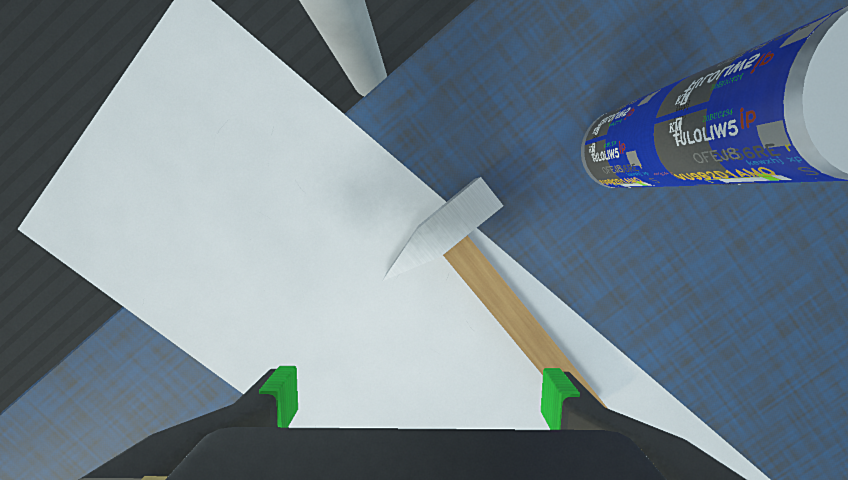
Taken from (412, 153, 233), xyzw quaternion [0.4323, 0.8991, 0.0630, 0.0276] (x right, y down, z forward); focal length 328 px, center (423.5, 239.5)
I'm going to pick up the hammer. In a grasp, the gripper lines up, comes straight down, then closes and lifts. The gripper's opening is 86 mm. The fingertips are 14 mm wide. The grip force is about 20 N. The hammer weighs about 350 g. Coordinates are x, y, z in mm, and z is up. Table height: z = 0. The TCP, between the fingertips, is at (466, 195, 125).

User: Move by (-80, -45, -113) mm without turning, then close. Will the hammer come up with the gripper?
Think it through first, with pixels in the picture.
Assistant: Open fingertips: (377, 159) and (508, 161)
Their height above the table: 12 mm
Way in: clear.
Between the pads: nothing. They close 4 mm to the side of it.
Answer: No
